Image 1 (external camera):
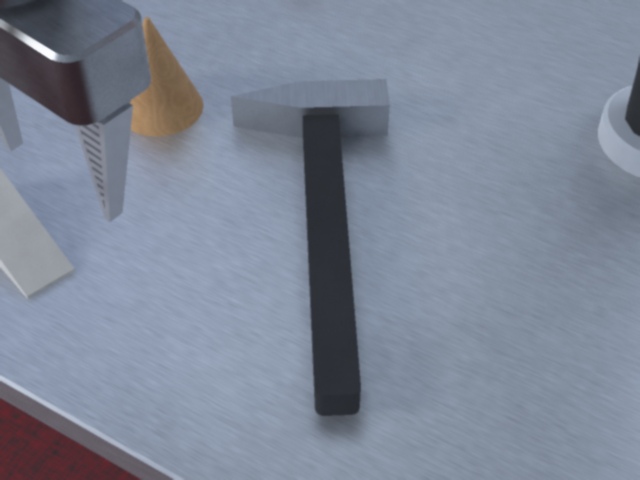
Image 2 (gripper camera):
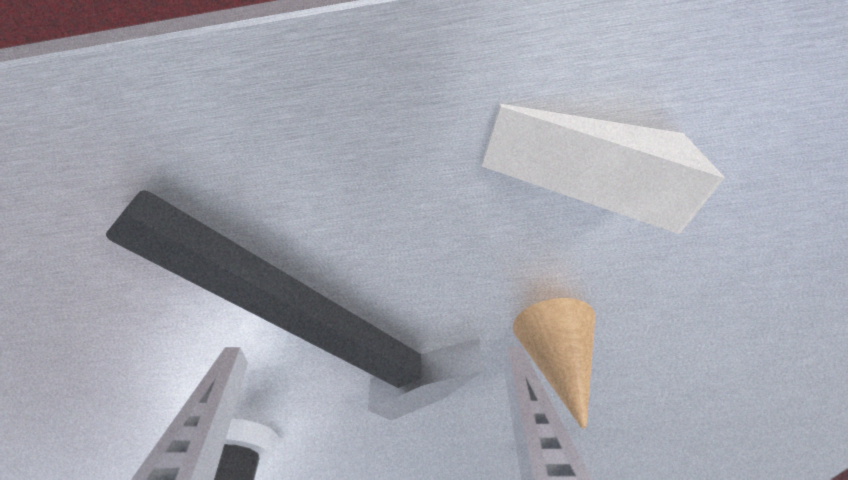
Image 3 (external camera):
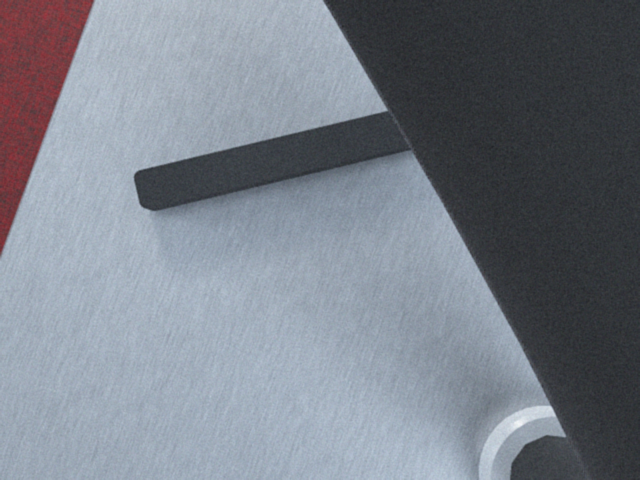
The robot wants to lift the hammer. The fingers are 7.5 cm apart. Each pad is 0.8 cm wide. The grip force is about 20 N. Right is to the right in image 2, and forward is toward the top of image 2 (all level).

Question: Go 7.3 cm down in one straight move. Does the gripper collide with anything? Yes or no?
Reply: No
